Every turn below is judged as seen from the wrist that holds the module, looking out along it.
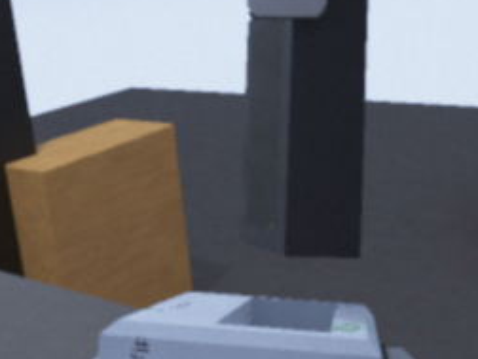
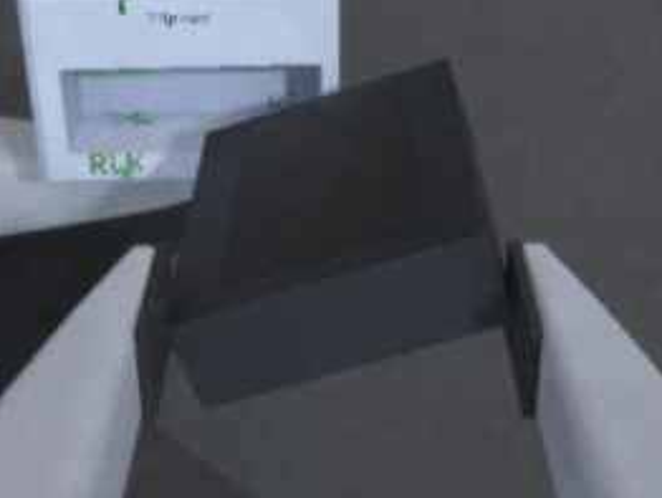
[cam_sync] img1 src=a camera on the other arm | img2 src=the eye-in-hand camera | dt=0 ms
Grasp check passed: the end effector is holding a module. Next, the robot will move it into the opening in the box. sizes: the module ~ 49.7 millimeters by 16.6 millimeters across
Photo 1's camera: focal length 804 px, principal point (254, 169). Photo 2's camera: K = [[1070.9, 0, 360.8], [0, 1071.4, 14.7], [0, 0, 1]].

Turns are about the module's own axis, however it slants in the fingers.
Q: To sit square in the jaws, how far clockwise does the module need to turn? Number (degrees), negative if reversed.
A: +19
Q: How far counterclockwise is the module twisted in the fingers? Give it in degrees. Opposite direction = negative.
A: +19
